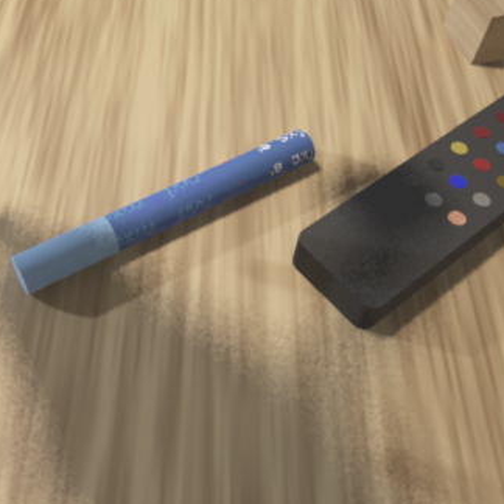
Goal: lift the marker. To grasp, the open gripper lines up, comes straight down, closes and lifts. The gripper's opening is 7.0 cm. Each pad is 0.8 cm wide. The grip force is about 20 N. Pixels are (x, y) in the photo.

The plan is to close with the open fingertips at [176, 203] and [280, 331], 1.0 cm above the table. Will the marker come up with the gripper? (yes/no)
no
